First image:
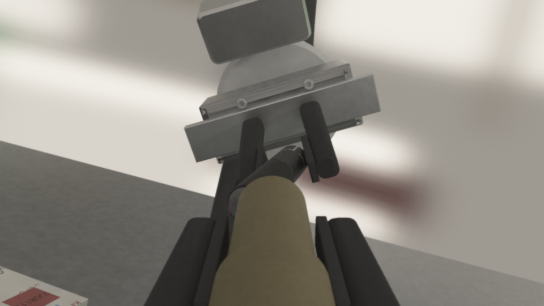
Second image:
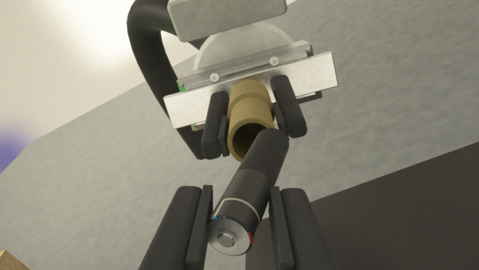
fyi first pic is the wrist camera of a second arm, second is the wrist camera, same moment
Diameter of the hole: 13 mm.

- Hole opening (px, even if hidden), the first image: [271, 207]
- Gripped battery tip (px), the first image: [246, 206]
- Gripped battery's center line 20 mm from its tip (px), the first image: [271, 181]
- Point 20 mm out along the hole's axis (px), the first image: [271, 176]
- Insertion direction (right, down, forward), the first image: [0.00, 0.30, -0.96]
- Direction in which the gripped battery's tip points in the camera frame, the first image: [-0.30, 0.23, -0.93]
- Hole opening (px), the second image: [252, 142]
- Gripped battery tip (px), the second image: [272, 142]
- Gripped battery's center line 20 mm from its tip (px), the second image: [256, 176]
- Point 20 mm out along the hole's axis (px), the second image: [254, 167]
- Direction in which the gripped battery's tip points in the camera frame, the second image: [0.29, -0.41, 0.86]
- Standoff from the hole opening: 0.0025 m
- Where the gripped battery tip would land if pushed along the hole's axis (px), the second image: [272, 140]
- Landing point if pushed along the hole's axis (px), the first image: [246, 210]
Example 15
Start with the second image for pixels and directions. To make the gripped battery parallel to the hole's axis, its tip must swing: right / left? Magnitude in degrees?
17° left
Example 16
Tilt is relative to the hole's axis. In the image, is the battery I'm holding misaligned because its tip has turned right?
Yes
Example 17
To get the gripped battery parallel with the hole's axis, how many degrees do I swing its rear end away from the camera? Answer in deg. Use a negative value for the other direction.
-6
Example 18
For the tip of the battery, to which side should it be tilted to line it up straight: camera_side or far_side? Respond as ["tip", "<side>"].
["tip", "far_side"]
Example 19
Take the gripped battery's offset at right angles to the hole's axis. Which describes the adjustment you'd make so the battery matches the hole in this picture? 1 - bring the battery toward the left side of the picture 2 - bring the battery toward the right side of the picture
1
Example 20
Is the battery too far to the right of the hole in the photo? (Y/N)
Y
